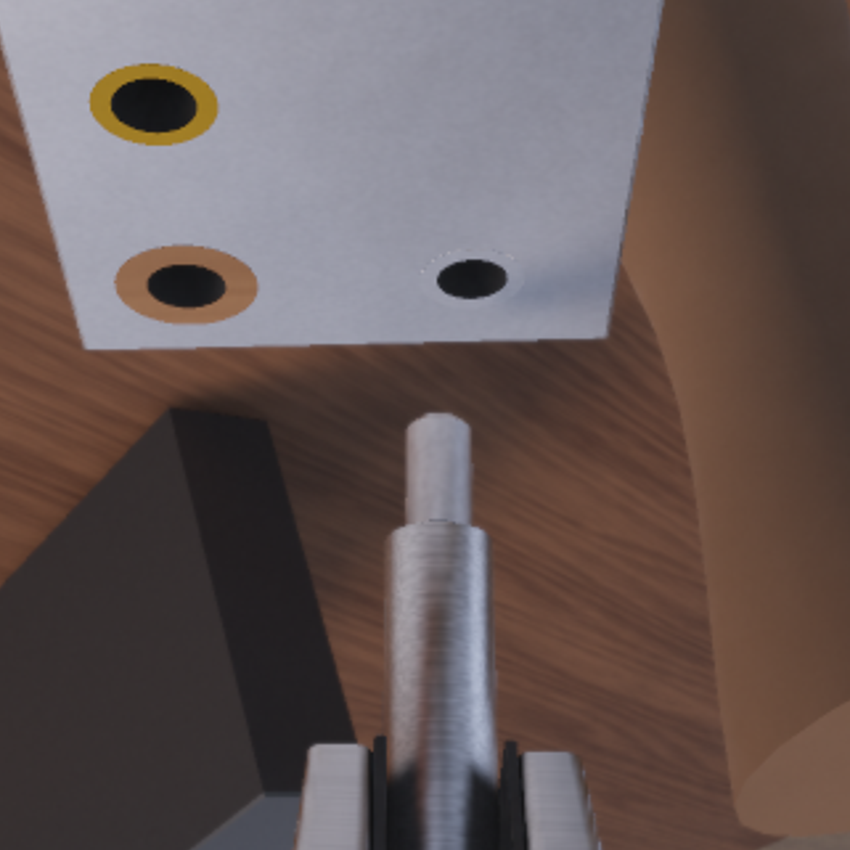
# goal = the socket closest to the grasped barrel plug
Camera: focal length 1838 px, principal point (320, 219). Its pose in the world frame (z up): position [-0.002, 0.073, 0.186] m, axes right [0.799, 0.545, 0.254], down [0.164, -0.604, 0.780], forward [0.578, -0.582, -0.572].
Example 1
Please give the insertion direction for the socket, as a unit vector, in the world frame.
[0.20, 0.15, -0.97]
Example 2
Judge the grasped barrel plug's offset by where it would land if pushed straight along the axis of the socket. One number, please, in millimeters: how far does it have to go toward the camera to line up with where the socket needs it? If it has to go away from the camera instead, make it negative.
+5.0 mm
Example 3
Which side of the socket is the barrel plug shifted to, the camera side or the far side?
The far side, 5.0 mm.
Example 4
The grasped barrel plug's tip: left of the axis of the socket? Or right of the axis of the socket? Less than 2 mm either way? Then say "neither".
Left
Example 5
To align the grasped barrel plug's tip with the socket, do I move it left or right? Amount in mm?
3.5 mm right
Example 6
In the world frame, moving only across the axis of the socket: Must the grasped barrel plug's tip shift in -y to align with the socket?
No
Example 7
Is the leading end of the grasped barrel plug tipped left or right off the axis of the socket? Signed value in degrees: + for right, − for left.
2
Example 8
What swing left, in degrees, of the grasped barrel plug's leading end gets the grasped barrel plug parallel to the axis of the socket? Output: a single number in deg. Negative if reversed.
2
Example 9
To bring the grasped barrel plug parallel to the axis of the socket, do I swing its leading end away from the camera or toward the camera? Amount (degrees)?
2 degrees away
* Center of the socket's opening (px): (472, 279)
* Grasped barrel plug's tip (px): (438, 423)
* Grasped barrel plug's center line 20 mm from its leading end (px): (439, 650)
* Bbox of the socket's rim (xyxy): [436, 259, 507, 298]
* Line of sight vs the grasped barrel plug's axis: 63 degrees
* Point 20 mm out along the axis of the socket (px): (484, 488)
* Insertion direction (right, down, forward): [0.00, -0.81, 0.58]
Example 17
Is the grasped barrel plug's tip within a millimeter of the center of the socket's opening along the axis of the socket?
No
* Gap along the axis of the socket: 11.1 mm
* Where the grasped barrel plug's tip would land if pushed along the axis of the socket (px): (433, 312)
